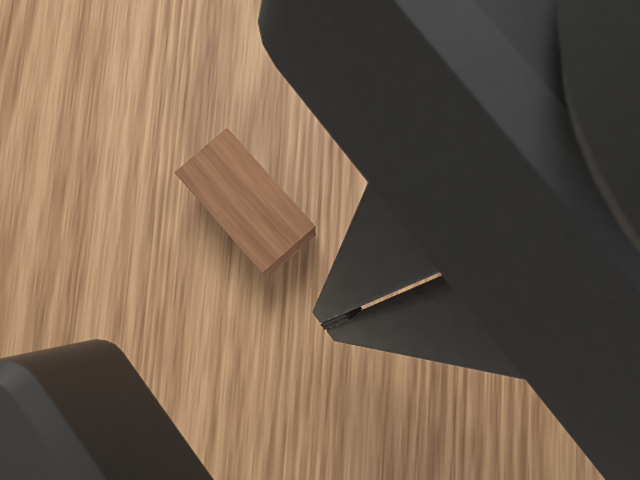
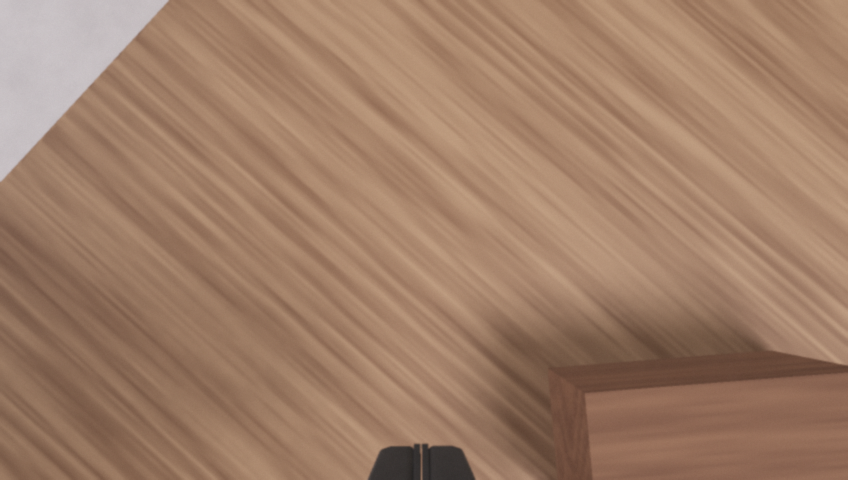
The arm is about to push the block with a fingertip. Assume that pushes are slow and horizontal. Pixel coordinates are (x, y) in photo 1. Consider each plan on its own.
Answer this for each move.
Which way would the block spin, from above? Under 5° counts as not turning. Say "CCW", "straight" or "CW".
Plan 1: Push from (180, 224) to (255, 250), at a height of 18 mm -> CCW
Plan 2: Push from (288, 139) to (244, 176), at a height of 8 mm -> CCW
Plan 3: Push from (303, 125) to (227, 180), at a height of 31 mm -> CCW
